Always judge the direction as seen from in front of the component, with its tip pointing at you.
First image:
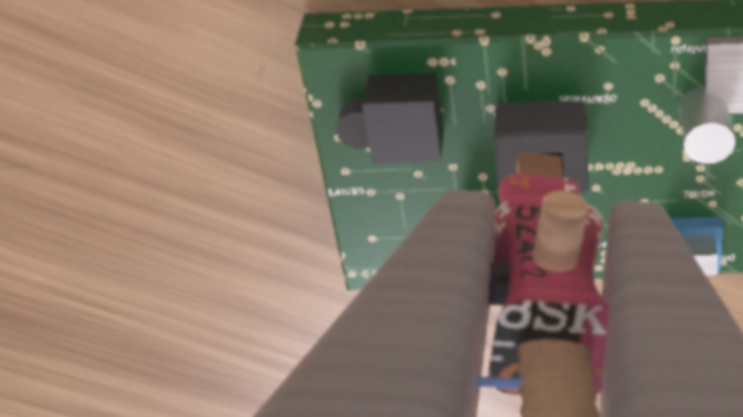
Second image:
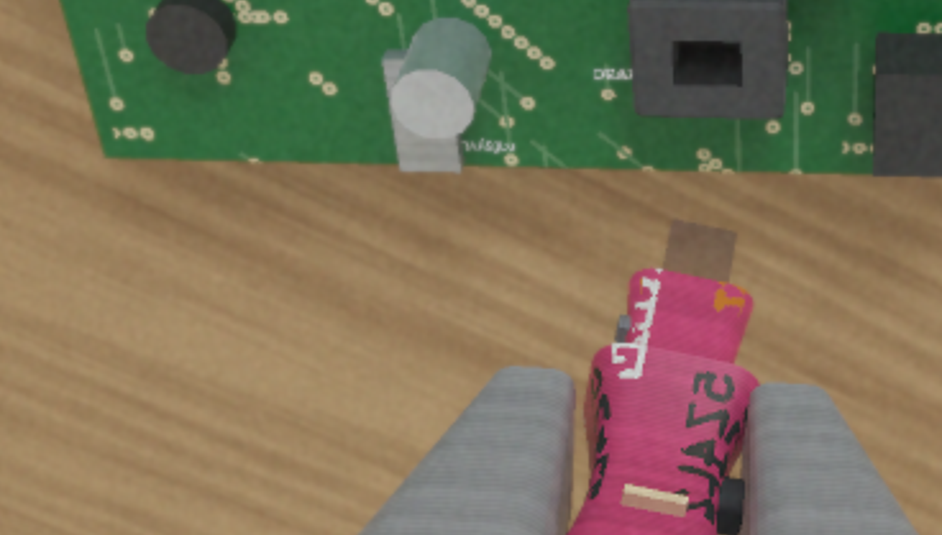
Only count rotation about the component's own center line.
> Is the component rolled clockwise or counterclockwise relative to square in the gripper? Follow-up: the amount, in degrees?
counterclockwise, 6°

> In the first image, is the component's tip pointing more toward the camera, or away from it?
away
